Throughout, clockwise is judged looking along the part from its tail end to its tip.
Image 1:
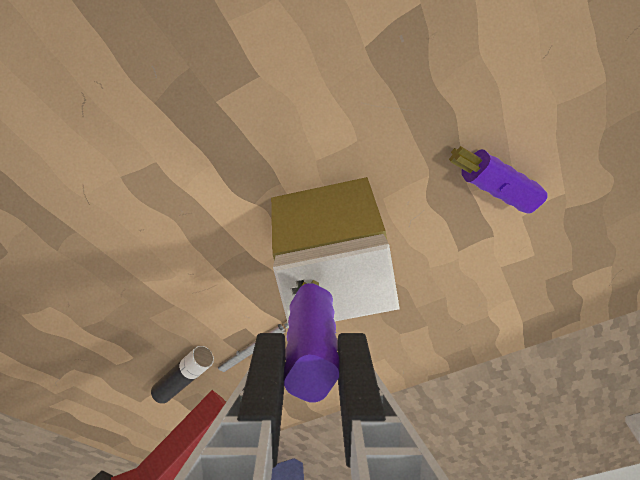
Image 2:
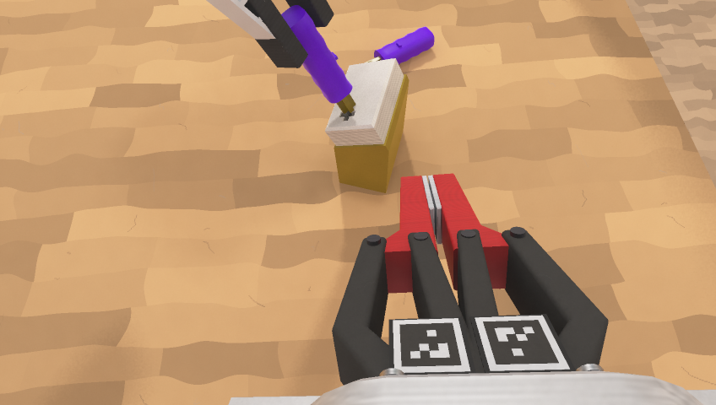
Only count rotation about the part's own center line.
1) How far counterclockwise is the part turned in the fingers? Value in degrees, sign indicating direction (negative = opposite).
-29
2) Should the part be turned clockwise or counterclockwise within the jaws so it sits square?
counterclockwise
